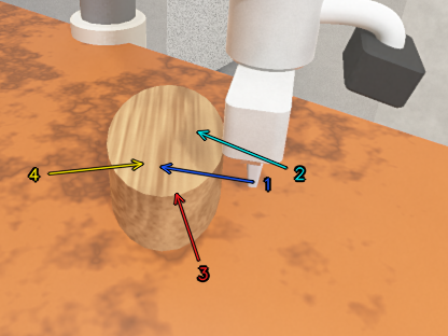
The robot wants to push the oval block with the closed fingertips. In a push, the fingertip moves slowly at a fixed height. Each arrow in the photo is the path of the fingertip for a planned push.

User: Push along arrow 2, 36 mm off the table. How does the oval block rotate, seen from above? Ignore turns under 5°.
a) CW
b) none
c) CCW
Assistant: c
